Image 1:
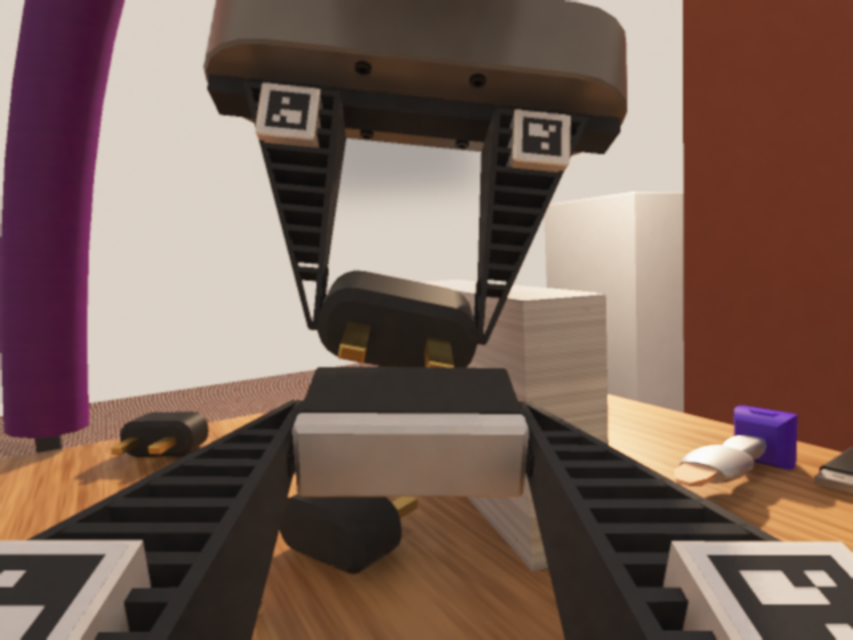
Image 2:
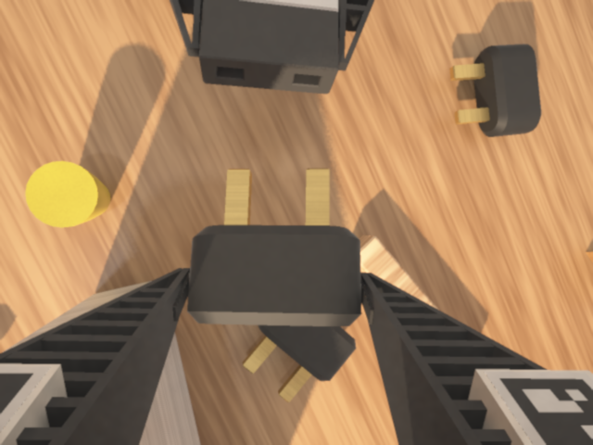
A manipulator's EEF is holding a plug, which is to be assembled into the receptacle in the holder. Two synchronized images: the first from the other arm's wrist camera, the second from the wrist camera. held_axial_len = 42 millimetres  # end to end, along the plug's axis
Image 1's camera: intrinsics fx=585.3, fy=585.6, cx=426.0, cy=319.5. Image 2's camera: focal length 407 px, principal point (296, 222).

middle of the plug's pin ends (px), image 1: (396, 363)
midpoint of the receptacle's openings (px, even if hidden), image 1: (411, 397)
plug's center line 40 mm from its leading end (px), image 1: (399, 311)
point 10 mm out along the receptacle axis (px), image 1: (411, 376)
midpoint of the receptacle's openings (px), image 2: (268, 77)
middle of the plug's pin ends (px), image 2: (278, 170)
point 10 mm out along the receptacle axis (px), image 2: (267, 109)
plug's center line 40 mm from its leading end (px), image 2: (274, 316)
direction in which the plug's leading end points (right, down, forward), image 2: [0.02, -0.98, 0.21]
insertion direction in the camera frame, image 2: [0.02, -0.98, 0.21]
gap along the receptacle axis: 26.2 mm
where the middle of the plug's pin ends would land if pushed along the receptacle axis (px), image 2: (281, 86)
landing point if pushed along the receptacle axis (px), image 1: (392, 414)
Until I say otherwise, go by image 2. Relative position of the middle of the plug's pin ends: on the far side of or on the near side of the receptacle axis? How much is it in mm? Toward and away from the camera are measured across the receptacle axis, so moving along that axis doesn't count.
far side, 4.3 mm
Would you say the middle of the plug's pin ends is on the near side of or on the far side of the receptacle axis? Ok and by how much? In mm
far side, 4.3 mm
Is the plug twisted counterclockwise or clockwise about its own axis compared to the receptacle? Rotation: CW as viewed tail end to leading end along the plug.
counterclockwise
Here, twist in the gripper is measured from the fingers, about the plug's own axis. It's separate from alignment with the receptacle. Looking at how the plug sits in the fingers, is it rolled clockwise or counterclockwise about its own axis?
counterclockwise
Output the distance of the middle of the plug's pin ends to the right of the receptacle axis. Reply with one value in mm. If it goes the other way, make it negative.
3.6
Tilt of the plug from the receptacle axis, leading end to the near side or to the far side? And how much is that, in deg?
0°
